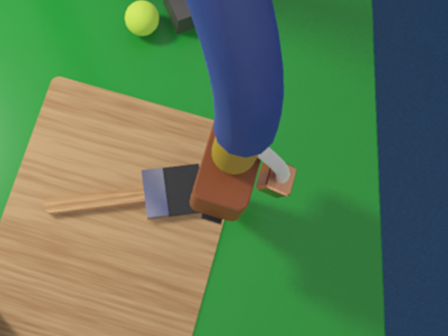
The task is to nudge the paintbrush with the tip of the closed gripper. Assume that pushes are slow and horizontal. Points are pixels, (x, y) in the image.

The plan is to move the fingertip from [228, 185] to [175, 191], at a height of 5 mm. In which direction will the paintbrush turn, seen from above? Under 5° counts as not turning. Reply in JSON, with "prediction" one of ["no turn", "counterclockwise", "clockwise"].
{"prediction": "no turn"}
